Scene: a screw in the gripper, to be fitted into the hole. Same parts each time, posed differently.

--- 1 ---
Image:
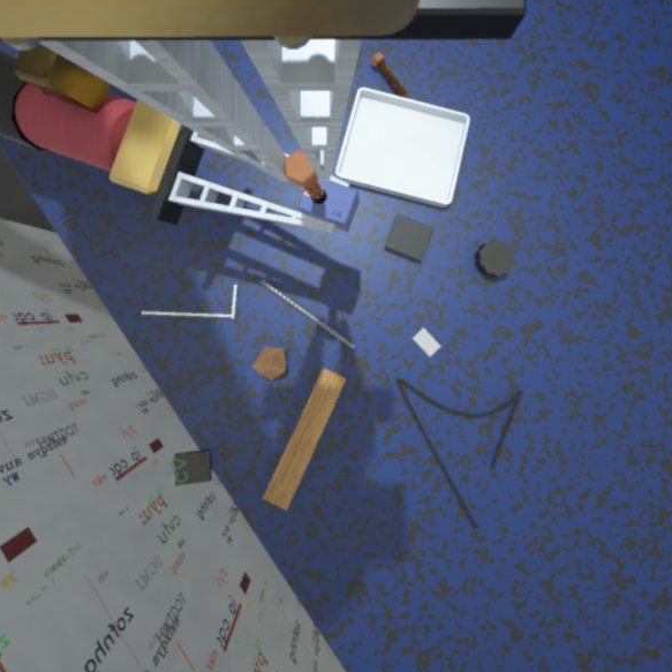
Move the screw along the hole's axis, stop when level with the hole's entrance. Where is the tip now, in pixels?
(318, 196)

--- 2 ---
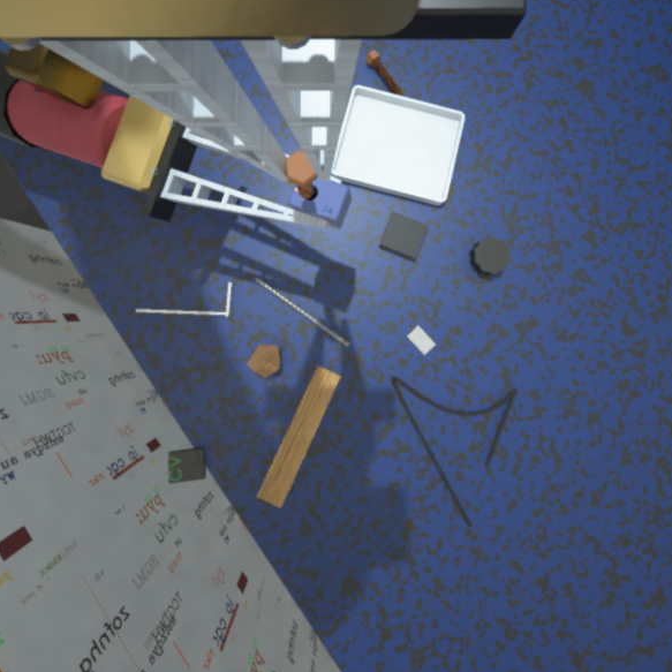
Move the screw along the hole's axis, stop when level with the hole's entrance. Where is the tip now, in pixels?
(308, 195)

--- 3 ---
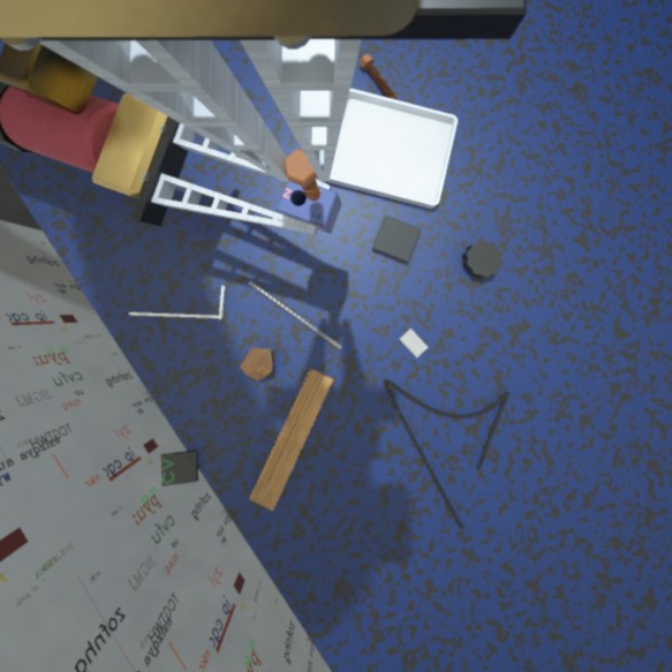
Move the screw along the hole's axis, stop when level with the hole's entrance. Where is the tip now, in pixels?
(316, 198)
